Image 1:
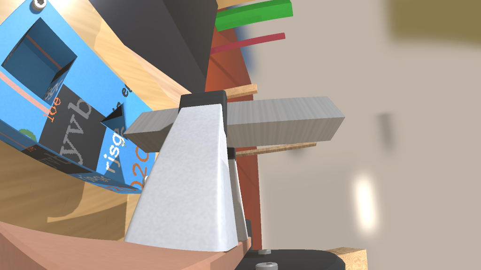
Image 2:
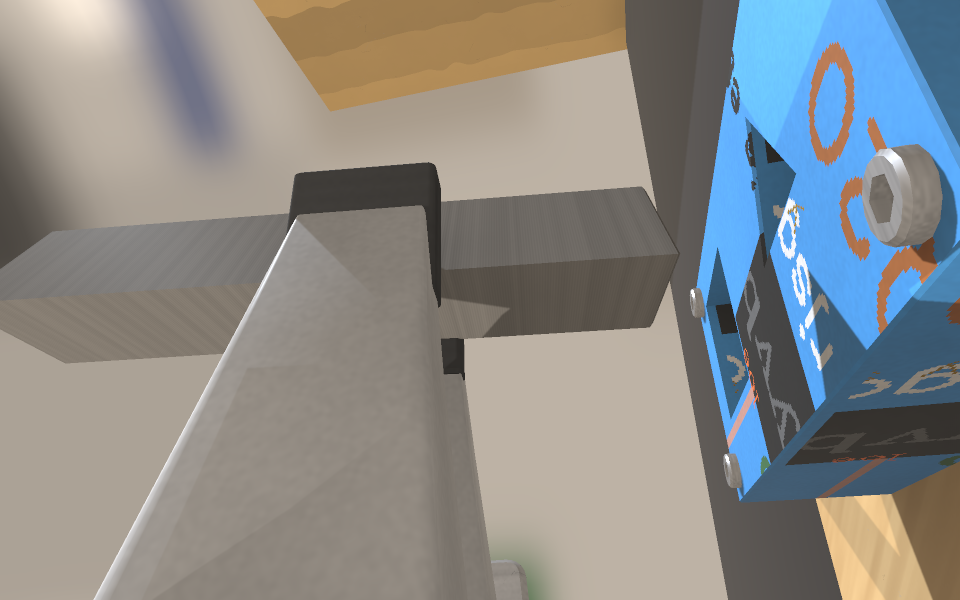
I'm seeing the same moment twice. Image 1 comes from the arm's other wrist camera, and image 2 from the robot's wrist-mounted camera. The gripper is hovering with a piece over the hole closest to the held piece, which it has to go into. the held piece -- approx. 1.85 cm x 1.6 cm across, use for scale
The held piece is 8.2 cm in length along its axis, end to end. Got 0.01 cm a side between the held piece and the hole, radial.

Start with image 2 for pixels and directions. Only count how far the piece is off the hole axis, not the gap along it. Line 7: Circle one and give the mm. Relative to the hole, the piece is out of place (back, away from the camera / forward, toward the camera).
Forward, toward the camera, 5.1 mm
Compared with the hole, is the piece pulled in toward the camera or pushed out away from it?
Pulled in
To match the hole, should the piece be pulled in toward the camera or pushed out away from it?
Pushed out
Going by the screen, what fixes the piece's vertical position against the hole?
Bring it higher
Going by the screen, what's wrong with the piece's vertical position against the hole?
It's low
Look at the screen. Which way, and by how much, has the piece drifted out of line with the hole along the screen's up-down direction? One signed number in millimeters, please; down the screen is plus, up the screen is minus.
+6.4 mm
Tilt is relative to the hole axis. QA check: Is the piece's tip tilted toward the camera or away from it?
The tip is tilted 7.7° away from the camera.
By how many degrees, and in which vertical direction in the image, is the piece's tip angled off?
4.4° down
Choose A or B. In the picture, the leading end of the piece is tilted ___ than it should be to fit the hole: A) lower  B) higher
A
